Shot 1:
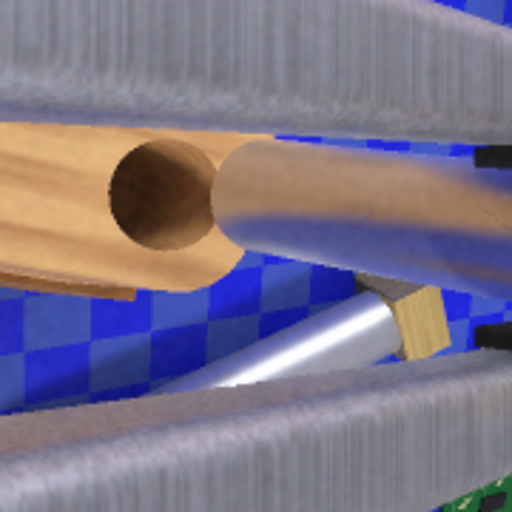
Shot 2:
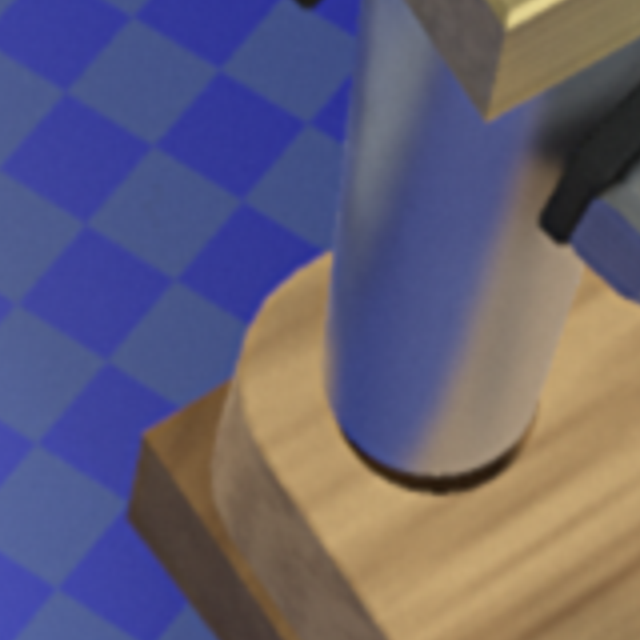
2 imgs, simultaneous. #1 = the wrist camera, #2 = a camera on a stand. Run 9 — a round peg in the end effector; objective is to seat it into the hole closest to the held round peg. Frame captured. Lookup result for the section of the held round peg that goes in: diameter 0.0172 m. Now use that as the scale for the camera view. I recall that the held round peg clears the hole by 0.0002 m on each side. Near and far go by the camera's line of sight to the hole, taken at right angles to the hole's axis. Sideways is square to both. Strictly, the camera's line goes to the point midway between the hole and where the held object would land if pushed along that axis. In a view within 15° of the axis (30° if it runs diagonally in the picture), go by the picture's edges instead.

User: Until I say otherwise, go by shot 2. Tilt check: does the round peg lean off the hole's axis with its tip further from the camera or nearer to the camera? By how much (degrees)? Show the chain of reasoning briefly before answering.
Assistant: Tip at (430, 375)
50 mm back along its center line: (484, 132)
If it were straight, that would be at (536, 178)
The difference has a component of 15.5 px further from the camera
At about 15.03 px/mm, that's 15.5 / 15.03 = 1.0 mm
Its tail end leans asin(1.0 / 50) = 1° that way, so its tip points nearer to the camera
Answer: nearer, 1°

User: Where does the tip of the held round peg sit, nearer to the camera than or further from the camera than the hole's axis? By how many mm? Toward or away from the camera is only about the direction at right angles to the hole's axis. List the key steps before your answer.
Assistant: Shot 2: tip at (430, 375), hole at (435, 392)
Shot 1: tip at (259, 194), hole at (168, 195)
Let g be the gap along the axis, d the offset away from shot 2's camera, and s the offset to the right in shot 2
s ≈ -1.0 mm
In shot 2 it looks 0.9 mm out along the axis: 0.28 g + 0.96 d + 0.01 s = 0.9
In shot 1 it looks 12.0 mm out along the axis: 0.46 g - 0.86 d - 0.21 s = 12.0
Solving: g = 17.7 mm, d = -4.2 mm
Answer: nearer, 4.2 mm

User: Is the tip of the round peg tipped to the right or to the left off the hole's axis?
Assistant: right
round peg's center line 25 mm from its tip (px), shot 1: (362, 209)
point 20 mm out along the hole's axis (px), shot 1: (240, 194)
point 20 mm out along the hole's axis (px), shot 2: (470, 329)
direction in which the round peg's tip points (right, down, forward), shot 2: [-0.16, 0.18, 0.97]
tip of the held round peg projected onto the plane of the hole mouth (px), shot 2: (402, 428)
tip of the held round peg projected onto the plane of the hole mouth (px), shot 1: (195, 194)
